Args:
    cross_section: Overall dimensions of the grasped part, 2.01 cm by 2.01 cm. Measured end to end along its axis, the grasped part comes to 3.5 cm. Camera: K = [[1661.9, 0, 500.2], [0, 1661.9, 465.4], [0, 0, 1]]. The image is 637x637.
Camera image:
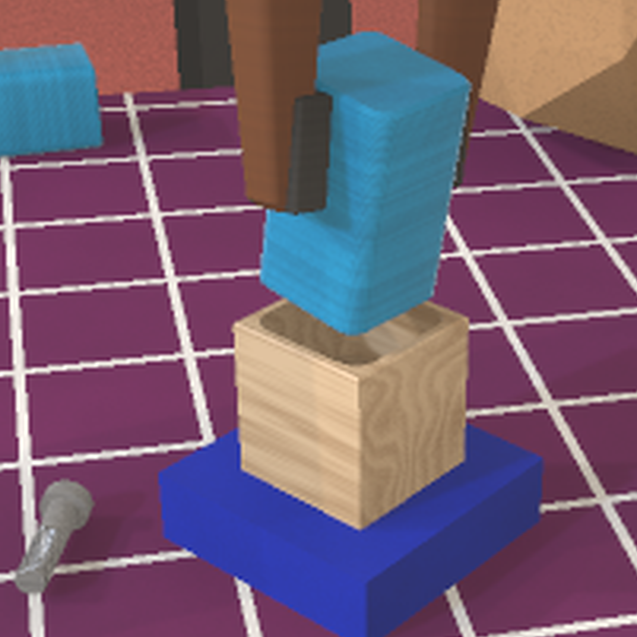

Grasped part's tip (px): [346, 288]
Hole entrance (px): [351, 319]
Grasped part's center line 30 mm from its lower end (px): [372, 105]
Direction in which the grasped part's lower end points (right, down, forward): [-0.18, 0.77, 0.61]
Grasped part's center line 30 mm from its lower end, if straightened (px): [344, 96]
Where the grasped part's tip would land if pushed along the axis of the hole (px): [347, 317]
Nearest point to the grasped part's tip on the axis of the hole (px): [351, 290]
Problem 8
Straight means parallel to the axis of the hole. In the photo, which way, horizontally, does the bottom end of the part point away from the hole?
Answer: Left
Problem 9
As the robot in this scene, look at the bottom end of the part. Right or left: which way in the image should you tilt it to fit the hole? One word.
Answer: right
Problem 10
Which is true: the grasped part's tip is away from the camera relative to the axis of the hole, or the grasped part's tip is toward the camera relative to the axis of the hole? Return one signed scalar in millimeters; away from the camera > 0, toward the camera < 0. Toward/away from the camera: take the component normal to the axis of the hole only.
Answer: +0.7
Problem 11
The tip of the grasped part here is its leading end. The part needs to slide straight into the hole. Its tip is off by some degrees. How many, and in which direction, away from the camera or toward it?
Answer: 5 degrees, away from the camera.
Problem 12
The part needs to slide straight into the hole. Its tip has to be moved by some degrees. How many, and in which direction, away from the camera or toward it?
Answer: 5 degrees, toward the camera.
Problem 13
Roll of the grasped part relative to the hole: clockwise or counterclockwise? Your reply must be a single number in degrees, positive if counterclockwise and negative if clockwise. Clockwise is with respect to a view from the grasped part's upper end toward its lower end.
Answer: 0
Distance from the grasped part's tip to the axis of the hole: 1.0 mm
